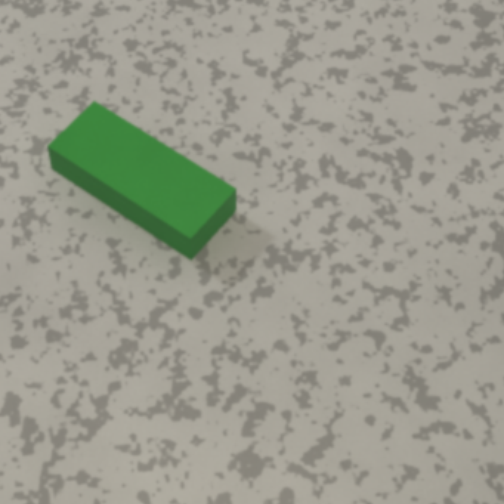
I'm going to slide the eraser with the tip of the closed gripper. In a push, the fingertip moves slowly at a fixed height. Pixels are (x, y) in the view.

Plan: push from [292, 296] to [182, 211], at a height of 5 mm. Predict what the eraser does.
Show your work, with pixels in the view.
In the view, it goes mostly left.
The center of mass is at [141, 178].
The push's line passes through the center of mass.
Pushing left, through the center of mass, slides it with almost no turn.
Answer: It slides along with almost no turn.
